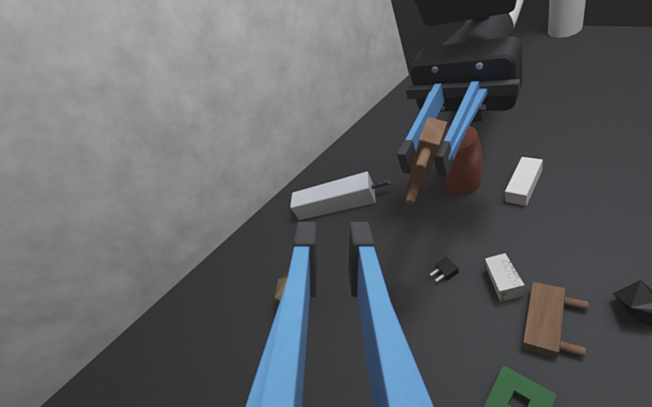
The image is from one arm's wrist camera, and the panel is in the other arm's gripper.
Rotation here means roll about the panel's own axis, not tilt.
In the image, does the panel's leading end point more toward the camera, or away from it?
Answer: toward

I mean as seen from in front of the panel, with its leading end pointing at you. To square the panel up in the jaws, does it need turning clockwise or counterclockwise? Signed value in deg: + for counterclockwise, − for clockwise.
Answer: 22

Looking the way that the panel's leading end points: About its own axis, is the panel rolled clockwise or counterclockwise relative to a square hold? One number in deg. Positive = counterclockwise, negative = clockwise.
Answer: 22

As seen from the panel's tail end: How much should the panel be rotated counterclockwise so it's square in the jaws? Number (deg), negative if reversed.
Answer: -22
